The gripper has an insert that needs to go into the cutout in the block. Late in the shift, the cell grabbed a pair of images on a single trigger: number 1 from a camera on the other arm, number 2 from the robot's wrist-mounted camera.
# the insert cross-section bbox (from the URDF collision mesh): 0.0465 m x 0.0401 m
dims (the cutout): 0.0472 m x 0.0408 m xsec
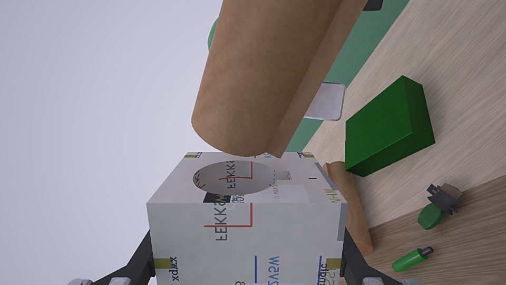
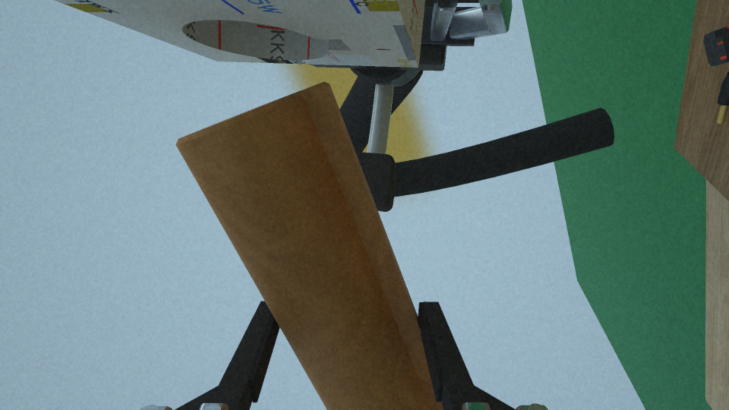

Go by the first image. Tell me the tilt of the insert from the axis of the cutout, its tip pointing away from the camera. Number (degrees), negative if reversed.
+19
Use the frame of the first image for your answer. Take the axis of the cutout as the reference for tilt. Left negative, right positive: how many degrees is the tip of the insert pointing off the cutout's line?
-19°
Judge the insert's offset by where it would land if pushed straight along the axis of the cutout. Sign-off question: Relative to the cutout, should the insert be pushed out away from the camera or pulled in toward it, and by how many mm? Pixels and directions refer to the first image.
In toward the camera, 5.9 mm
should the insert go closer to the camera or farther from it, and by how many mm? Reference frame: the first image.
closer to the camera, 5.9 mm
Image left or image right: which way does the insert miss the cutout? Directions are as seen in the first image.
Image left
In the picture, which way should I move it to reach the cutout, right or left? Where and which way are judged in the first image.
right
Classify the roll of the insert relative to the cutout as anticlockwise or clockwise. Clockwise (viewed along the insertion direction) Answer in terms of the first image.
clockwise
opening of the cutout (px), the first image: (235,175)
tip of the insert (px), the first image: (231,131)
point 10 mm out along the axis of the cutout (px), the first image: (235,155)
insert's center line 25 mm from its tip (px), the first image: (249,84)
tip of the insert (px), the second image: (242,113)
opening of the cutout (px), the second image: (259,43)
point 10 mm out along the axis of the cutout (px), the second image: (258,79)
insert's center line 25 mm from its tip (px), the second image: (279,189)
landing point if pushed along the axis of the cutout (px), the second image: (243,37)
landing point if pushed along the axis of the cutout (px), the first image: (232,170)
